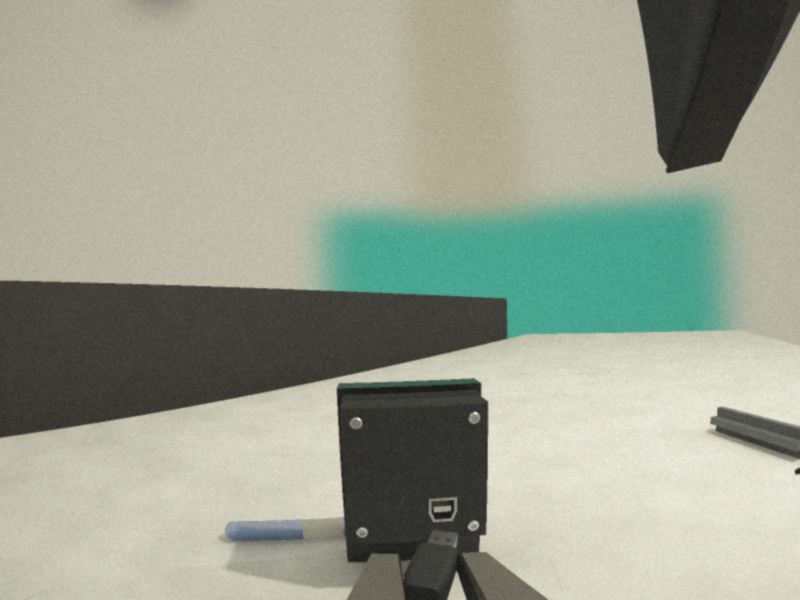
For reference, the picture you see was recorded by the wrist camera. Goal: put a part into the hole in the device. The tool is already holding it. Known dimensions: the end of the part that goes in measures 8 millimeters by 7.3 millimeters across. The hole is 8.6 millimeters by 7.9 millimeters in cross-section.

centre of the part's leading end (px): x=444, y=540
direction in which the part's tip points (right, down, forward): [0.26, 0.00, 0.97]
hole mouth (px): x=442, y=509
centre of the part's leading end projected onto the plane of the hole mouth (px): x=435, y=510
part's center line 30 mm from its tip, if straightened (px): x=461, y=591

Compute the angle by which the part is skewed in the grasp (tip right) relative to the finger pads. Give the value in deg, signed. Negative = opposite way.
+19
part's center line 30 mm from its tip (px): x=423, y=592

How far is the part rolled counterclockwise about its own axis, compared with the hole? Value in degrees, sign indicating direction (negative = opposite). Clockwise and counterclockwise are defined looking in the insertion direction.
-4
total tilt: 19°
